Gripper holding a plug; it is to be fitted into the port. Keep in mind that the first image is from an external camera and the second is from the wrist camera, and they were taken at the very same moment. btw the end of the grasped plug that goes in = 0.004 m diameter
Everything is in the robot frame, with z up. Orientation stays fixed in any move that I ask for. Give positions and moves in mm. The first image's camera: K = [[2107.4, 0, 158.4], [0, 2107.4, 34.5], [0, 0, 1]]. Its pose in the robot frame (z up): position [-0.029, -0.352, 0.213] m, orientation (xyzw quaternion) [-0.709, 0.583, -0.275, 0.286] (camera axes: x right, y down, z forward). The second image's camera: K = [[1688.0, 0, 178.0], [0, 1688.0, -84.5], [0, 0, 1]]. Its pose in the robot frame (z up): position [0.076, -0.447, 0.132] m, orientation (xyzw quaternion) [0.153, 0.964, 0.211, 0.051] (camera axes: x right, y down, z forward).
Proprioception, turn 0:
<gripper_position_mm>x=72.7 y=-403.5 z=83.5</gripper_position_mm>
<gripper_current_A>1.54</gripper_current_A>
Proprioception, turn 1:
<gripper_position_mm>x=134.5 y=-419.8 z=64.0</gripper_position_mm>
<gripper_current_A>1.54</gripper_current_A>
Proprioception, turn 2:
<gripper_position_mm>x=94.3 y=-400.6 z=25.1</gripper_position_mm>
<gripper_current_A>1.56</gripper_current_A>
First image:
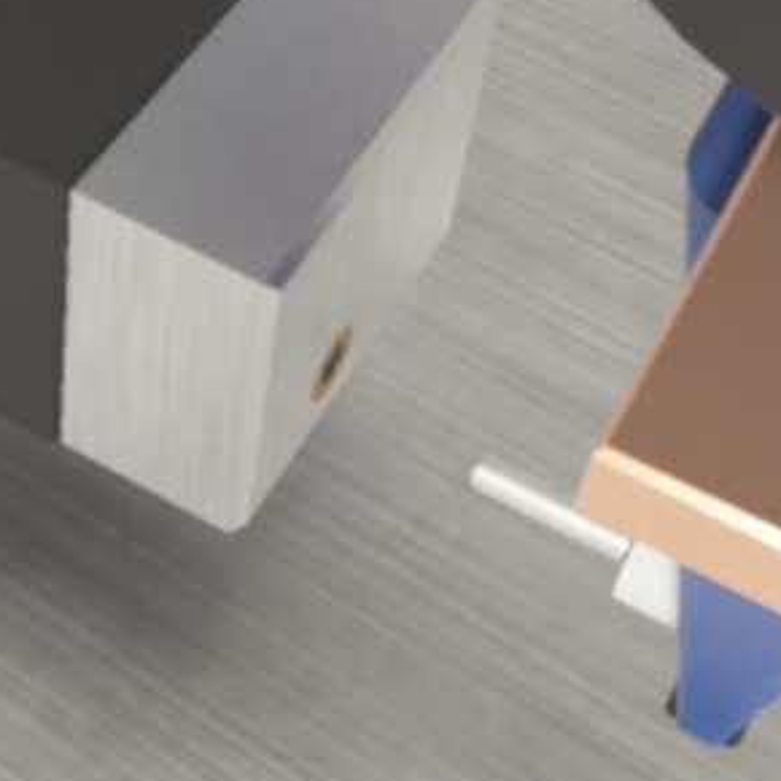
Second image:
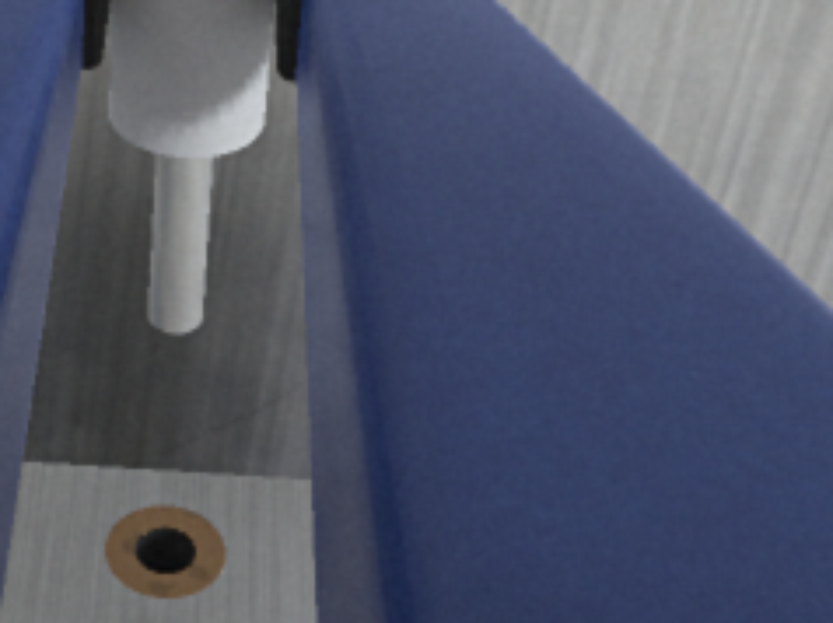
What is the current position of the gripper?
x=94.3 y=-400.6 z=25.1

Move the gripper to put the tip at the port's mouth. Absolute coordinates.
x=100.3 y=-384.5 z=30.4

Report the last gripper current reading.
1.56 A

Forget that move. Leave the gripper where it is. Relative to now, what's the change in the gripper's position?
x=0.0 y=0.0 z=0.0
